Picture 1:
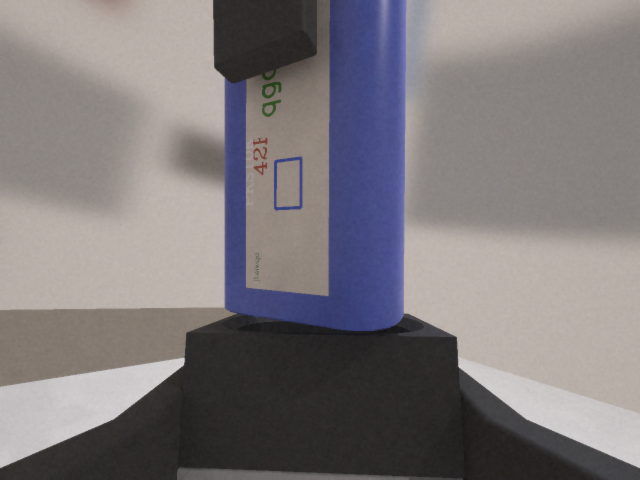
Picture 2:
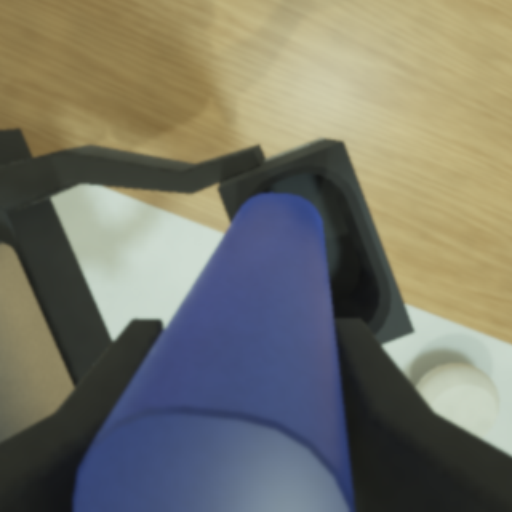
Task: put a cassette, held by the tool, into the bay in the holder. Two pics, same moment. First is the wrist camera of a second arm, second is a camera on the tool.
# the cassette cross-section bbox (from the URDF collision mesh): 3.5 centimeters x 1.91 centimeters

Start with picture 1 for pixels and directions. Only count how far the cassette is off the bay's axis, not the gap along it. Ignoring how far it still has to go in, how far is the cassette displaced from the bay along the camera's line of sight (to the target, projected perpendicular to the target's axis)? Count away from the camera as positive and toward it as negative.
-8.9 mm
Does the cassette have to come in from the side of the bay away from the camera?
No
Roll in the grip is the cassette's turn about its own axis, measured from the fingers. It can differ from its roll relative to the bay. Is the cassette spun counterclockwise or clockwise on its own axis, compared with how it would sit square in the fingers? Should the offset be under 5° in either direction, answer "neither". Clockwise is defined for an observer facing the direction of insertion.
neither
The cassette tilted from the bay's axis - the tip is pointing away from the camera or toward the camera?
away
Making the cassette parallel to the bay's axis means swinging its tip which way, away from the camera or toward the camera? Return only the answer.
toward
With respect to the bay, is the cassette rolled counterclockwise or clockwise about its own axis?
clockwise
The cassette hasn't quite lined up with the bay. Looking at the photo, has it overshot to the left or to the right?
It has overshot to the left.
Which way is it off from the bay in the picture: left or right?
Left
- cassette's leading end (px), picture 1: (310, 308)
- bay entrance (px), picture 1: (322, 320)
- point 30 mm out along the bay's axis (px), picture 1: (322, 192)
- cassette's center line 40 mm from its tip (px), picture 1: (311, 103)
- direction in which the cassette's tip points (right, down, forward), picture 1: [0.00, 1.00, 0.01]
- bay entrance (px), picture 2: (316, 261)
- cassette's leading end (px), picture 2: (277, 272)
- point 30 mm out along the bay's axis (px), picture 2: (345, 318)
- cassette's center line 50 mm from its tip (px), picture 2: (244, 452)
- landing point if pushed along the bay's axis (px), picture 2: (276, 267)
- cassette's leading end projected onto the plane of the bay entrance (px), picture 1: (310, 328)
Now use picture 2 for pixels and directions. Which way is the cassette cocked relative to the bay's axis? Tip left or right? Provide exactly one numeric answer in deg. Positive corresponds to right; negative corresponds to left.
8.3
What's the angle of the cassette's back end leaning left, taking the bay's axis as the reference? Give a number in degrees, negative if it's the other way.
8.3
